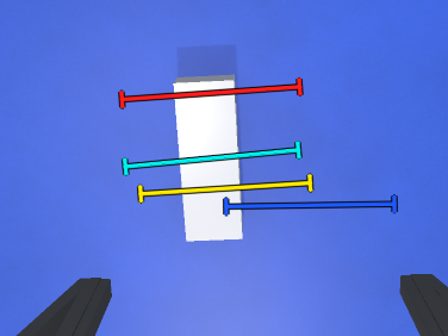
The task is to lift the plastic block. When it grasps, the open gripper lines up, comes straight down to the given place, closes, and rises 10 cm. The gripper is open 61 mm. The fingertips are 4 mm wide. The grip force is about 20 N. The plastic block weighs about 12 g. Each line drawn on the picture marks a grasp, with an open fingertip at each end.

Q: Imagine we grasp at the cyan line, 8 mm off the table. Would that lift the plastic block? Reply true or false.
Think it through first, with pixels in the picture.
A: Open fingertips: [125, 166] and [298, 150]
Way in: clear.
The fingers overlap it by 4 mm from their tips.
Width at the pads: 19 mm
Once gripped, the pads press on it head-on.
Weight: about 12 g
Center of mass: [210, 158], 1 mm horizontally from the middle of where it's gripped
The pads can hold that.
Answer: true
